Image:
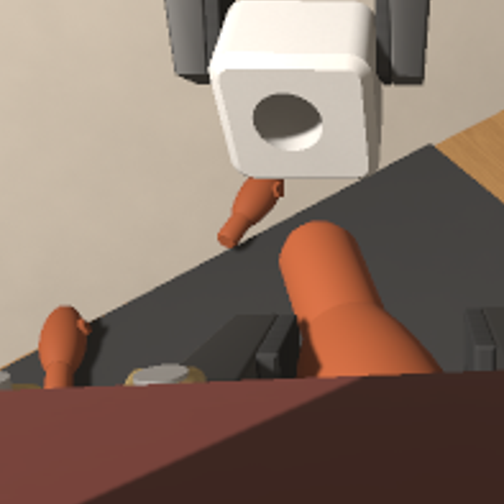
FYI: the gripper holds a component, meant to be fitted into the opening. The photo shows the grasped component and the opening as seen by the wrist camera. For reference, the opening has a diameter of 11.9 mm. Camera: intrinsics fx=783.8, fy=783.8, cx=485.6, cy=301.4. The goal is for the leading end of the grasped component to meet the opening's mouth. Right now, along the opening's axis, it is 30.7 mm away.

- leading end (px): (315, 244)
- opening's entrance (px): (288, 122)
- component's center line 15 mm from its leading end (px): (341, 316)
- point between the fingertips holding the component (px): (383, 356)
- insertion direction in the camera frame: [-0.05, -0.74, 0.67]
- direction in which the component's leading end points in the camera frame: [-0.37, -0.70, 0.61]
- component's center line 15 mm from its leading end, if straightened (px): (304, 321)
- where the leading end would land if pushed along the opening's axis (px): (332, 121)

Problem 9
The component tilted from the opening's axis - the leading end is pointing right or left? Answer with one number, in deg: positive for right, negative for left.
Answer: -18

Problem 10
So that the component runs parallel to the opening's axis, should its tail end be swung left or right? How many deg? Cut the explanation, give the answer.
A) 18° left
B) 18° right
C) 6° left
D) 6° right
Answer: A

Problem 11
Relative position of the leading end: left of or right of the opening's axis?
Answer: right

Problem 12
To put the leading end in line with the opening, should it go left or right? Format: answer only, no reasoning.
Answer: left
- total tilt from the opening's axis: 19°
